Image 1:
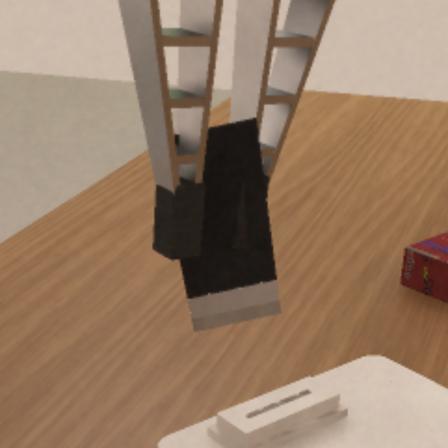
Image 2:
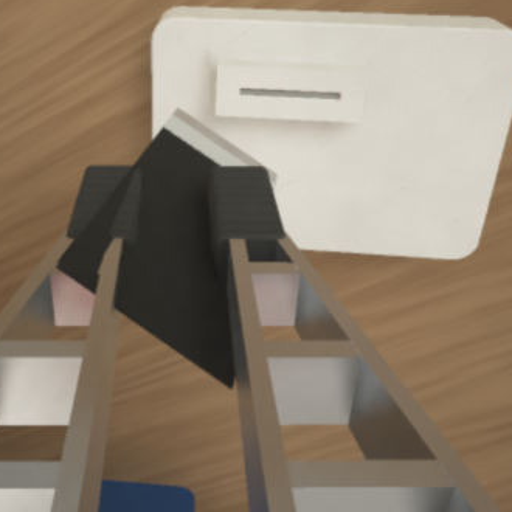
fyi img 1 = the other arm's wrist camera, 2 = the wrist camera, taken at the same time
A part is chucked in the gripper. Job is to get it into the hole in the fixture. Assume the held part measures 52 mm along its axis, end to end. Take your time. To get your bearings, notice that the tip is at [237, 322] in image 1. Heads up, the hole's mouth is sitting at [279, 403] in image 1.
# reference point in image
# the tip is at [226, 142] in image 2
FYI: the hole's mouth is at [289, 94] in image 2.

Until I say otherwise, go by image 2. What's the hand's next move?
Tilt the part's back end 9° to the right and 4° away from the viewer, pivoting on its tip. Twist it 30° anticlockwise, as seen from its back end. Move the part 15 mm to the right and 4 mm away from the viewer. Then guide it straight in.

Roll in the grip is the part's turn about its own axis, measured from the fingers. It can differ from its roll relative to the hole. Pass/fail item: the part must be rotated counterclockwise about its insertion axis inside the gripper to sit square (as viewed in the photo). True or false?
True

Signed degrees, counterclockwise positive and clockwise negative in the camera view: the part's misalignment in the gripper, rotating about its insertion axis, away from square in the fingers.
-30°
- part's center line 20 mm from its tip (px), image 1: [226, 253]
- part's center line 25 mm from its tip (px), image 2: [197, 206]
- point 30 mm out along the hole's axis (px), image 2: [303, 151]
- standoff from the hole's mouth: 31 mm
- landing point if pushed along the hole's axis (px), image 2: [228, 86]
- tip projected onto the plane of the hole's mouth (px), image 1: [236, 418]
